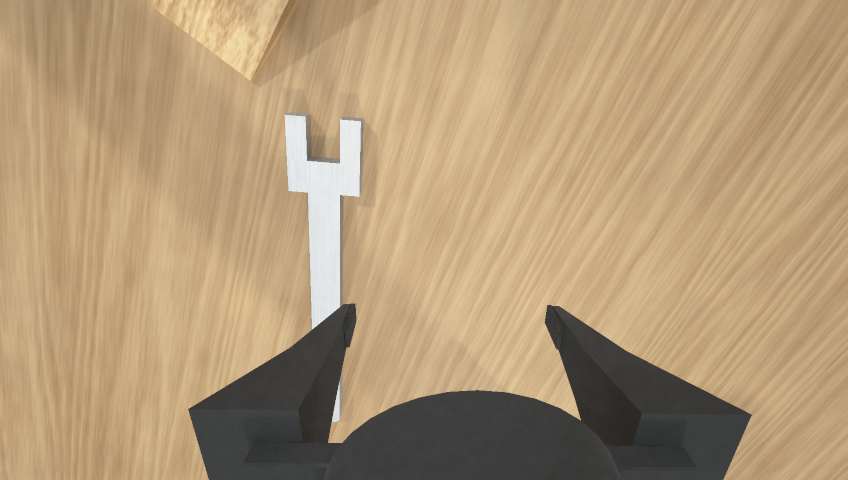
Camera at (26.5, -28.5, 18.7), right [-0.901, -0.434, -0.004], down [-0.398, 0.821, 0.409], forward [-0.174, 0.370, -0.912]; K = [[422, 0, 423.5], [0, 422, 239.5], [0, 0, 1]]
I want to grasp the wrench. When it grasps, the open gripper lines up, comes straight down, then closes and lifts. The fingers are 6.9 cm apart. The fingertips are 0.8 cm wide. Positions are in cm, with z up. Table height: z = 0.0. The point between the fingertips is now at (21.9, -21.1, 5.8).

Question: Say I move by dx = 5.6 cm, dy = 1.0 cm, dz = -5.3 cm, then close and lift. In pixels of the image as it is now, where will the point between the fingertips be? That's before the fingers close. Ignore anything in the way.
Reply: (328, 219)

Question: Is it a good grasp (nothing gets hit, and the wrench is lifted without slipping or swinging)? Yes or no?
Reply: Yes

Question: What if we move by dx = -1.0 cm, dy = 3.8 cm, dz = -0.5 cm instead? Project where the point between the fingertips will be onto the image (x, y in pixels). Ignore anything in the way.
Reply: (430, 384)

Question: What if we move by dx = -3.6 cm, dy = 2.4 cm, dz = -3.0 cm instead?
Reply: (491, 343)

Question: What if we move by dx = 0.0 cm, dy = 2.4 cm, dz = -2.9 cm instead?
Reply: (423, 316)
